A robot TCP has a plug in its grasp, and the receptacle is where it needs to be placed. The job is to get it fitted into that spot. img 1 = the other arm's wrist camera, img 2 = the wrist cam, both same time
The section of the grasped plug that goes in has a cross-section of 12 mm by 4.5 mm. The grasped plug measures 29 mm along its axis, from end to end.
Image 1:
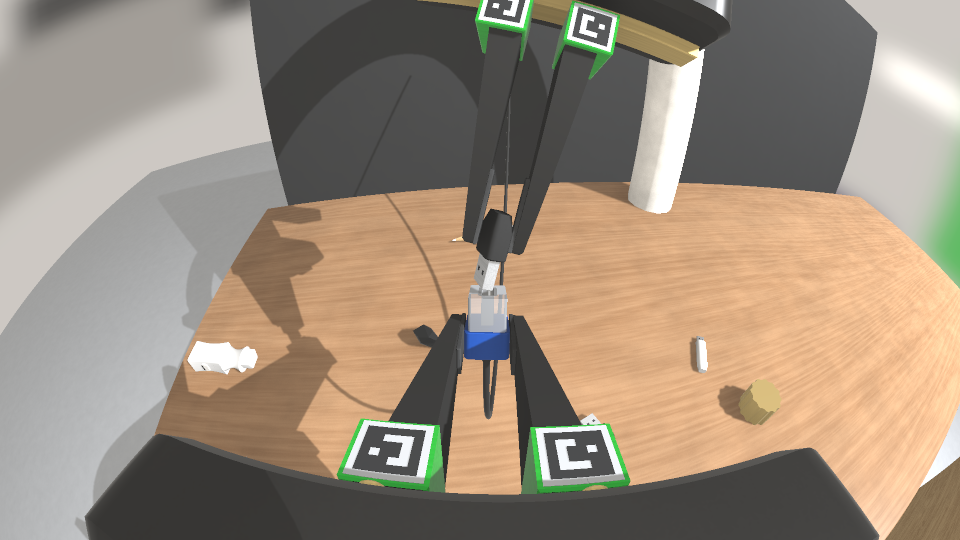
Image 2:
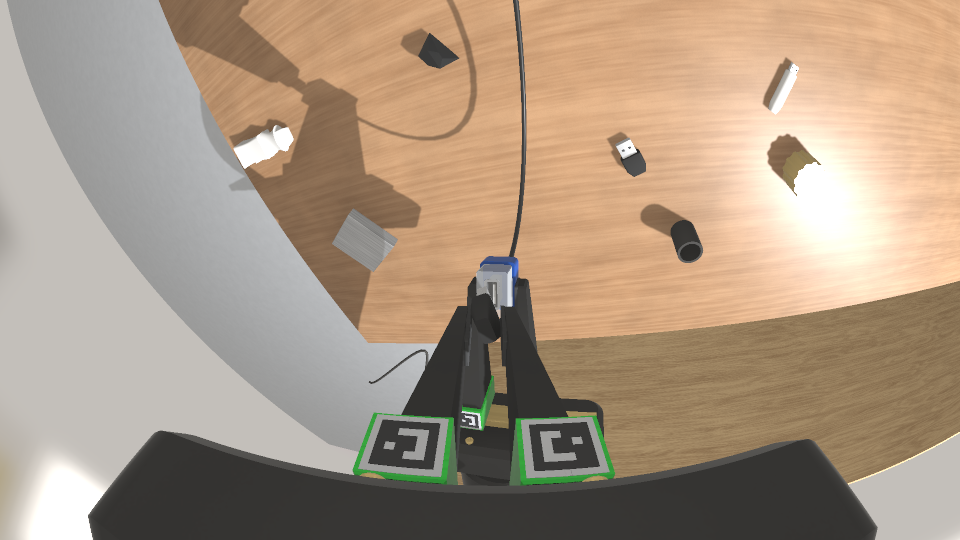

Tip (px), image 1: (482, 284)
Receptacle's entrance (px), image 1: (487, 291)
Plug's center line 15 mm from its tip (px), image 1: (491, 248)
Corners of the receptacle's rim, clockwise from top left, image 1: (481, 287), (493, 287), (494, 295), (481, 295)
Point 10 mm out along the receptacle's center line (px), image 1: (488, 266)
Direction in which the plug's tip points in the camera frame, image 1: [-0.23, 0.93, 0.27]
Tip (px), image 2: (486, 298)
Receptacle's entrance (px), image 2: (492, 294)
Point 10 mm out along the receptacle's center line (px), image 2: (487, 302)
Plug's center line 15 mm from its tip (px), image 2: (486, 314)
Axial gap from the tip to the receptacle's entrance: 3 mm
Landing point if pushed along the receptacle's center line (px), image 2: (487, 296)
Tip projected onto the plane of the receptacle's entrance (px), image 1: (482, 292)

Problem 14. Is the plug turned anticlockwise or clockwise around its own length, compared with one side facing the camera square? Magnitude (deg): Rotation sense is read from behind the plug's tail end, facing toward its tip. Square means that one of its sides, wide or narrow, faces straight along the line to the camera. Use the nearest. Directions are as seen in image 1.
Anticlockwise, 21°

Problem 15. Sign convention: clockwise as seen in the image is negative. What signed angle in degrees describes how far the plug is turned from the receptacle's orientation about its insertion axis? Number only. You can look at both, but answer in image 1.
19

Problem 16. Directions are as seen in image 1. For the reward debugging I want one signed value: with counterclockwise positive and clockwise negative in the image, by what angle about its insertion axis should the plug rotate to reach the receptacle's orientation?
-19°

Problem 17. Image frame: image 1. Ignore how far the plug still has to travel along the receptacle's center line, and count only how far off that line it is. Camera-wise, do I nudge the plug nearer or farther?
farther

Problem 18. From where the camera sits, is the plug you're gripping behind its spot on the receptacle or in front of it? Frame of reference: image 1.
In front

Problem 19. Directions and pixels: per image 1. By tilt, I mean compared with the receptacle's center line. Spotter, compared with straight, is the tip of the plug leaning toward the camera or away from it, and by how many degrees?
Away from the camera, 6°

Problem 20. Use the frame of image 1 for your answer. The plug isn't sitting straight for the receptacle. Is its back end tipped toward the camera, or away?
Toward

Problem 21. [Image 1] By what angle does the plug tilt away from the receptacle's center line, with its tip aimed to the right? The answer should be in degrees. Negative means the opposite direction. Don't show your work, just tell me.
-13

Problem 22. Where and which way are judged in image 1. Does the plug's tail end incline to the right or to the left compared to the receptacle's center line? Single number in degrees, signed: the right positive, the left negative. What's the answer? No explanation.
13

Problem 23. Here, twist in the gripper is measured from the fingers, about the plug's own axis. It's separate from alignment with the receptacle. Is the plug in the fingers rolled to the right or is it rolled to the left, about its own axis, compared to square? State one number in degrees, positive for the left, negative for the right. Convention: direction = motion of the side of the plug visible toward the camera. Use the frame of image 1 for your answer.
-21
